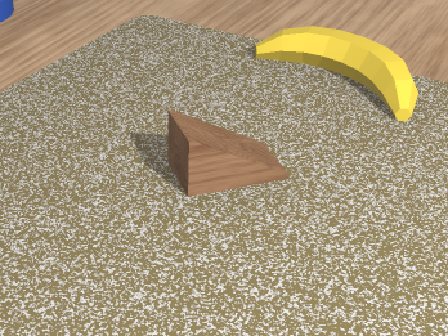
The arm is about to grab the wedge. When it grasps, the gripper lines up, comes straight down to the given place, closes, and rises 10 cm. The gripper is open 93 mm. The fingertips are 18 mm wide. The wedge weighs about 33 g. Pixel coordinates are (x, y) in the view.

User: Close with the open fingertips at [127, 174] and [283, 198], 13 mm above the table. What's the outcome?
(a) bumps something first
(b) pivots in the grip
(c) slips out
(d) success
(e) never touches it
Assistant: c
